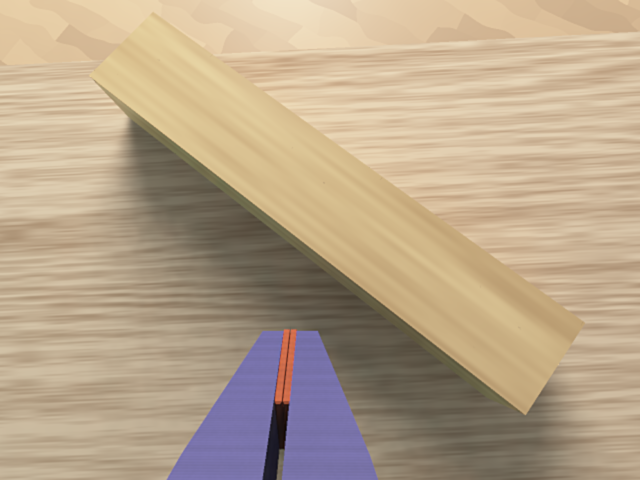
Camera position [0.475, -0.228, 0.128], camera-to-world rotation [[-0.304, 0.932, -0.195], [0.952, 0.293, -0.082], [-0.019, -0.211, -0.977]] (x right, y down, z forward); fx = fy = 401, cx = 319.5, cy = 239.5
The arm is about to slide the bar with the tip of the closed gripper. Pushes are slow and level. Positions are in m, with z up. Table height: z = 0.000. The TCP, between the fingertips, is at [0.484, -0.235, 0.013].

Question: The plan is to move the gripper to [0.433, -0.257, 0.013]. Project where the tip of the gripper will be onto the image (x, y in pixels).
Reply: [277, 164]

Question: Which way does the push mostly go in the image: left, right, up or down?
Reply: up

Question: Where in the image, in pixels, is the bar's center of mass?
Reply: [318, 202]

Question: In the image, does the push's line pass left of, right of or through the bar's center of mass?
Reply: Left of it

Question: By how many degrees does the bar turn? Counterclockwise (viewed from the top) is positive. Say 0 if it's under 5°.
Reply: -9

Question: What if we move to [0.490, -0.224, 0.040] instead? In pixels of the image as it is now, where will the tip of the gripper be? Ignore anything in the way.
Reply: [325, 408]

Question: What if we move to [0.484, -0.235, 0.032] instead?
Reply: [284, 356]

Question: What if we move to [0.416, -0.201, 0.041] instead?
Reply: [509, 122]

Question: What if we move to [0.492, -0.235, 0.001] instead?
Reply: [286, 375]
